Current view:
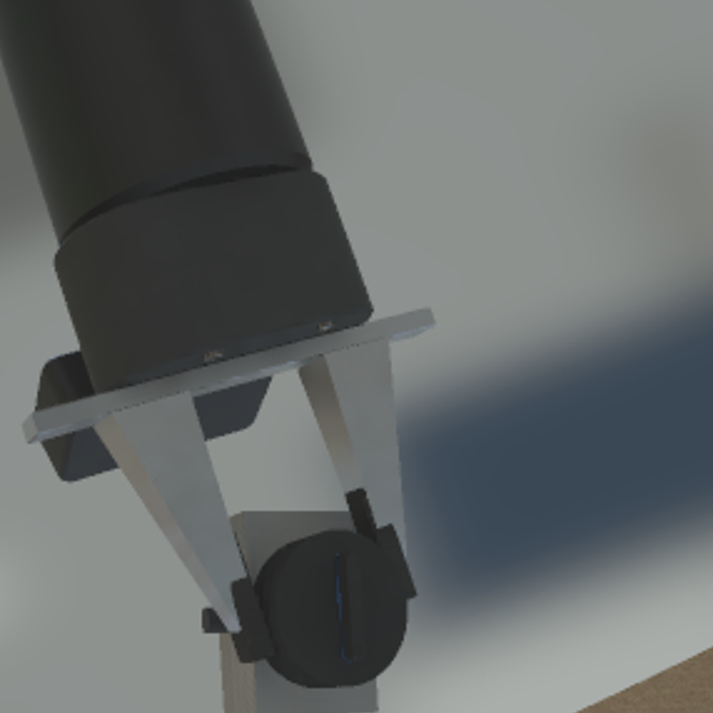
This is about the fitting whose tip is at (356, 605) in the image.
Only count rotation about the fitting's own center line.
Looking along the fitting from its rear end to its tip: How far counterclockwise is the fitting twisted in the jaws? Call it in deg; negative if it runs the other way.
17
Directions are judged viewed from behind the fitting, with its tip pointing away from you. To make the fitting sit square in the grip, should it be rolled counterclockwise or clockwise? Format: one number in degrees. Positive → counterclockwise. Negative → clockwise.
-17
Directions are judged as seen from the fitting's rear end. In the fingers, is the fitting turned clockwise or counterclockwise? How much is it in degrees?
17° counterclockwise
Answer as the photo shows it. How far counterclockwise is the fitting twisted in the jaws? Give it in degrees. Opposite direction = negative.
-17
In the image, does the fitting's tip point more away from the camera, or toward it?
toward
